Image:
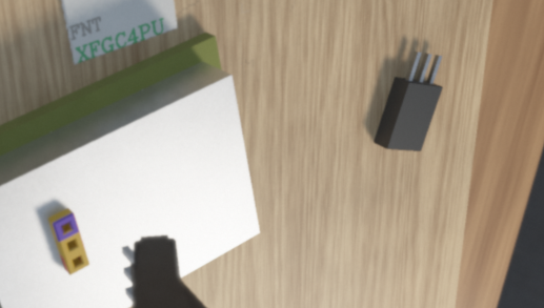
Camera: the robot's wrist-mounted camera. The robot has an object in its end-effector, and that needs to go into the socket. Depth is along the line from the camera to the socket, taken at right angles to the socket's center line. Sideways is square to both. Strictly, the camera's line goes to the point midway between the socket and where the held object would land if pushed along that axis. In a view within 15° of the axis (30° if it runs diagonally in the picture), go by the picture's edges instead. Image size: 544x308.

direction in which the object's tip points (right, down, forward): [-0.42, -0.38, 0.83]
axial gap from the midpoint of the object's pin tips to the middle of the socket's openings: 25.1 mm

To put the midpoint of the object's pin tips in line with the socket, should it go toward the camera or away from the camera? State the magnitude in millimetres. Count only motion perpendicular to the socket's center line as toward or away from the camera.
away, 5.3 mm

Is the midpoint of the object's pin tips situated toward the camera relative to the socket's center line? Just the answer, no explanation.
yes
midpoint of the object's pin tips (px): (126, 269)

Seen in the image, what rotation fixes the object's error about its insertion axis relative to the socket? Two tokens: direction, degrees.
anticlockwise 10
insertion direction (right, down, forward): [-0.49, -0.35, 0.80]
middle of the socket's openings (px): (72, 245)

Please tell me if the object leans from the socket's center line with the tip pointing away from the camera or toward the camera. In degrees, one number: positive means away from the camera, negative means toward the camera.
2
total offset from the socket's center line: 6.9 mm
